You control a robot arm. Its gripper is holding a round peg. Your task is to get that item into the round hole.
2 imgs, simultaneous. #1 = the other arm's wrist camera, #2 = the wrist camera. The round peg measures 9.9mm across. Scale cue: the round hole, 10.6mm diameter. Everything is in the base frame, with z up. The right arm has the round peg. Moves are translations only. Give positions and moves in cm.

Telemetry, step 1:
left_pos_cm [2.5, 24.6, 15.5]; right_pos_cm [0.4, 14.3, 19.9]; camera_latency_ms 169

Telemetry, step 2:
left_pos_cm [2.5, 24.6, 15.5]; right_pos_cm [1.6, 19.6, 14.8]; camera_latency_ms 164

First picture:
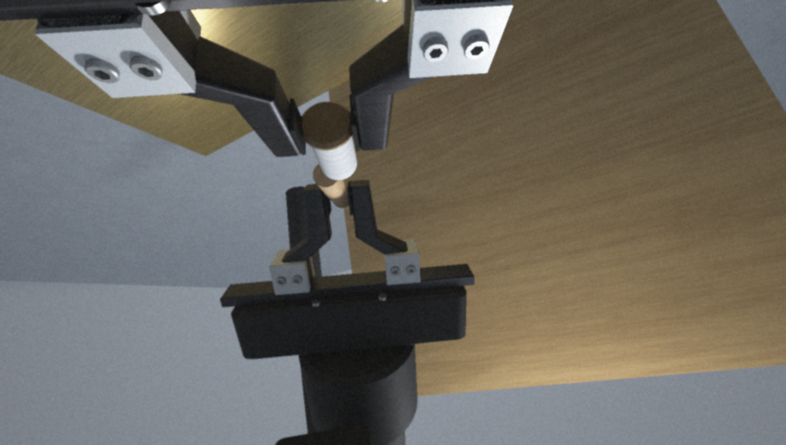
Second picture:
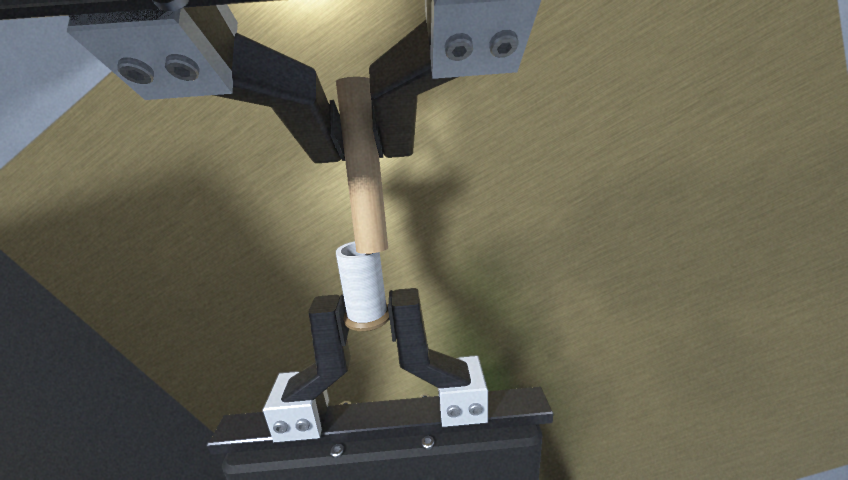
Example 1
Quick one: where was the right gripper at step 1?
[0.4, 14.3, 19.9]
